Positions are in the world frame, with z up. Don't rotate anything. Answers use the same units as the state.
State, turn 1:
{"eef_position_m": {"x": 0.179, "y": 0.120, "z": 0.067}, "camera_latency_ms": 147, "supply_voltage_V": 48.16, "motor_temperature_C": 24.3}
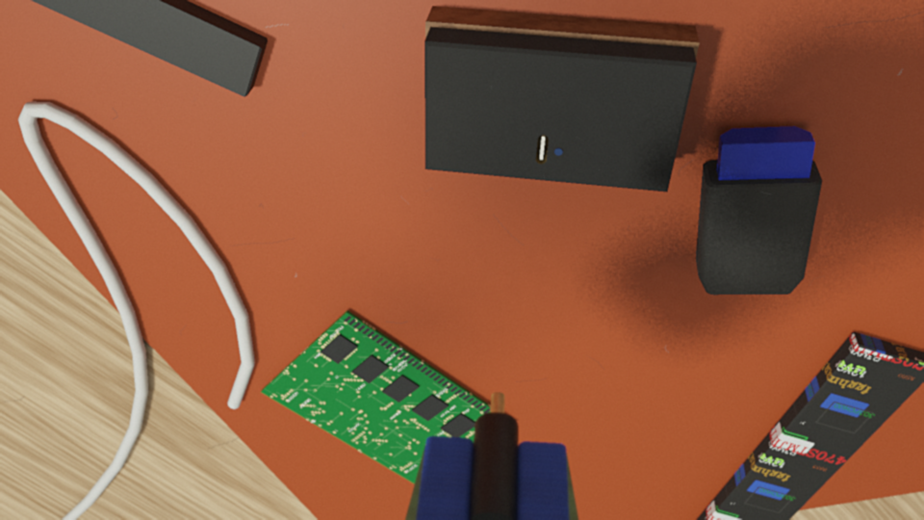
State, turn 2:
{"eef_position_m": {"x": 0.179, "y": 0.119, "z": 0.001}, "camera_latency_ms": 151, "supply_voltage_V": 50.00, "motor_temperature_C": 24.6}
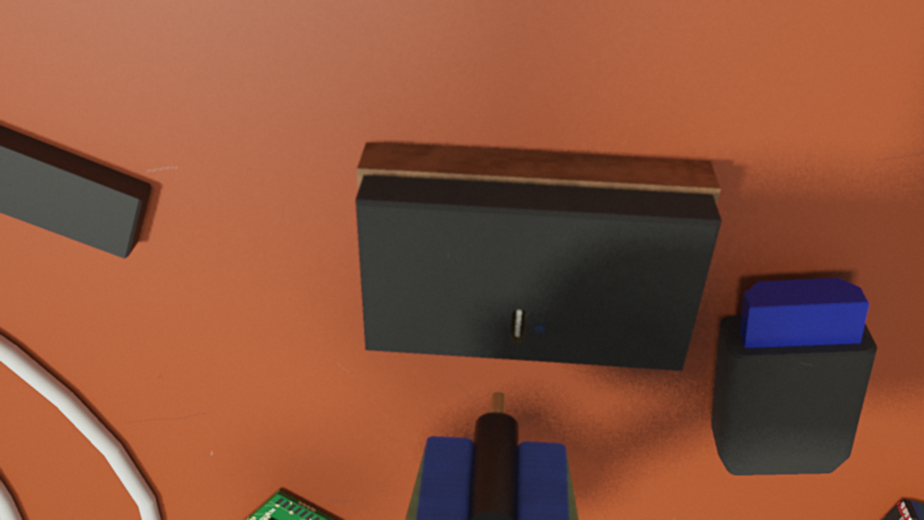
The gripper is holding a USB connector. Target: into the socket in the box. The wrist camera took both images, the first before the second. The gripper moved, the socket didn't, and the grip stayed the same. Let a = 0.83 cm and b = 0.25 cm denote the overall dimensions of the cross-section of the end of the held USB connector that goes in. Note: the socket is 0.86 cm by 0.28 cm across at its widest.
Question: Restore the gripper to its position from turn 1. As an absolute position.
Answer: {"x": 0.179, "y": 0.120, "z": 0.067}
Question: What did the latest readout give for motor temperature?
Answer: 24.6 C
